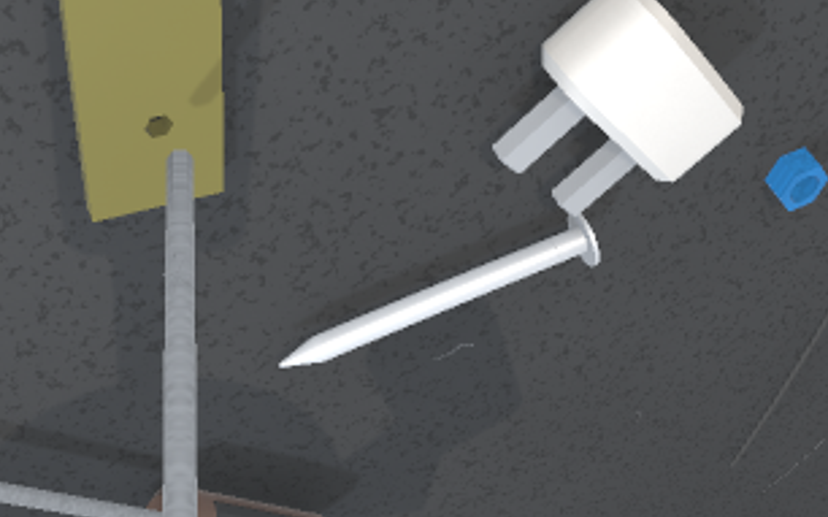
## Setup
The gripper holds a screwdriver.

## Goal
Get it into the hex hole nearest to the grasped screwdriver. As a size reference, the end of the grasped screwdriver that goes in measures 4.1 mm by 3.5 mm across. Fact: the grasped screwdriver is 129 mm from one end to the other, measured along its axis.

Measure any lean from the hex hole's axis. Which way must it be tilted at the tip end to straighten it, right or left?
left
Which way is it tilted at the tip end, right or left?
right
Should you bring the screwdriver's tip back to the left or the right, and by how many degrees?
The left, 16°
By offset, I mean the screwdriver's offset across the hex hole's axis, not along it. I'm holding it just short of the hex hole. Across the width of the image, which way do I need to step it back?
To the left.
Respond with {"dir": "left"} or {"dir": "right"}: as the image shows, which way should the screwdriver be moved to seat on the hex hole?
{"dir": "left"}
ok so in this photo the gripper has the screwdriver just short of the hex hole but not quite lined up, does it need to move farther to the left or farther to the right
farther to the left
